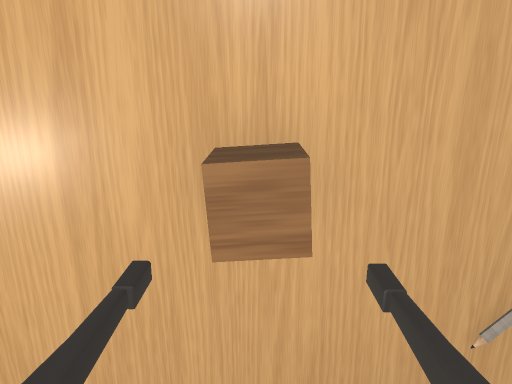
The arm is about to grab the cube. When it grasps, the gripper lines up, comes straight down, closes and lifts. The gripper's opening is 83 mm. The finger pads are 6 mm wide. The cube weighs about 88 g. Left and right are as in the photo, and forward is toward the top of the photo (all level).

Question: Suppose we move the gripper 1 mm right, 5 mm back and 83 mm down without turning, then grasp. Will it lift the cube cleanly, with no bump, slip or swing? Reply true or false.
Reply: true
